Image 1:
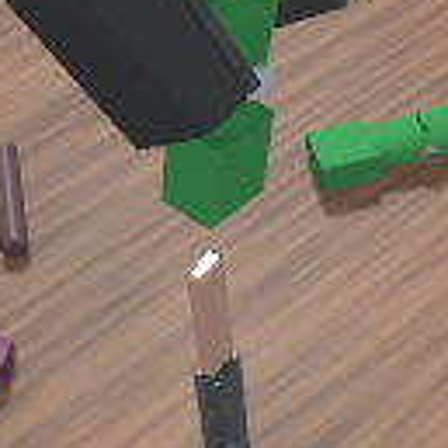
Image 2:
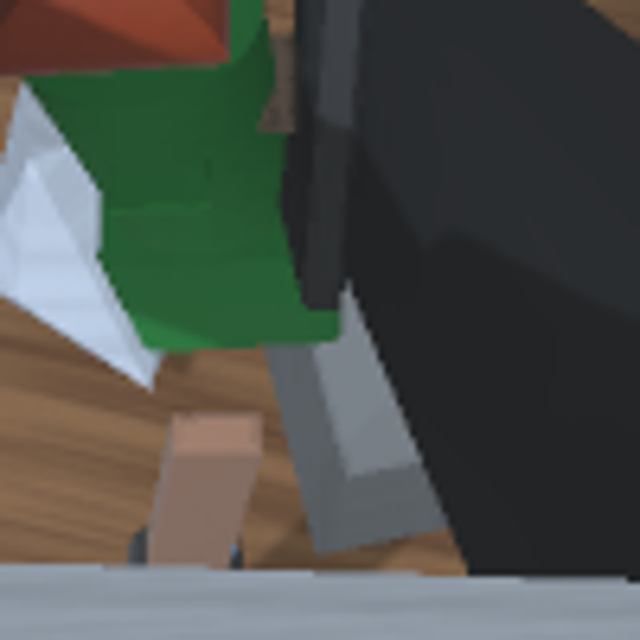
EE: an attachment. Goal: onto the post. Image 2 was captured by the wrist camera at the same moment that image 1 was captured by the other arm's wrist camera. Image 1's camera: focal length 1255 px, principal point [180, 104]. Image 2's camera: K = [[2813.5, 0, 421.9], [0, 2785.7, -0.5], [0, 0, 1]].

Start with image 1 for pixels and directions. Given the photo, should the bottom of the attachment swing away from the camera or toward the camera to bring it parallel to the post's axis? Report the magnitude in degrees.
Away, 11°

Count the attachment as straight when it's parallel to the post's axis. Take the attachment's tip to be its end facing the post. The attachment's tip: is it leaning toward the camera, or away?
toward

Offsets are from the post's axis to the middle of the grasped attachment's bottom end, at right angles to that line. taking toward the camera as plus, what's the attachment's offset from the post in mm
+2.3 mm

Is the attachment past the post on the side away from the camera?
No

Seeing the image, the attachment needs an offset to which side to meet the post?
The left

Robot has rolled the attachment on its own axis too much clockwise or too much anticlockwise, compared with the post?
clockwise

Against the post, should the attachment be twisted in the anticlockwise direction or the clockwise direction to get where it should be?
anticlockwise

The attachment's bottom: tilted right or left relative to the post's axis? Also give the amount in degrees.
Left, 10°
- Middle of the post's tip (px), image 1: [204, 264]
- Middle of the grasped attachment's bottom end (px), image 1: [212, 195]
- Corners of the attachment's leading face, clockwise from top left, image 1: [158, 201], [215, 162], [265, 190], [209, 232]
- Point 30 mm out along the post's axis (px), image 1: [191, 152]
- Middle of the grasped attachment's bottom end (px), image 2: [243, 280]
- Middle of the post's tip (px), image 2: [218, 429]
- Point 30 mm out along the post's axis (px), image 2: [256, 278]
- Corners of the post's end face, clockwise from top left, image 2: [178, 415], [257, 414], [258, 443], [179, 445]
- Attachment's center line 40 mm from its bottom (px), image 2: [135, 24]
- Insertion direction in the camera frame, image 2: [-0.15, 0.48, 0.86]
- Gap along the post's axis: 21.5 mm
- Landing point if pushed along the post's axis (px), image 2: [217, 387]
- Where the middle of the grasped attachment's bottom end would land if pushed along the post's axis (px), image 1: [220, 273]
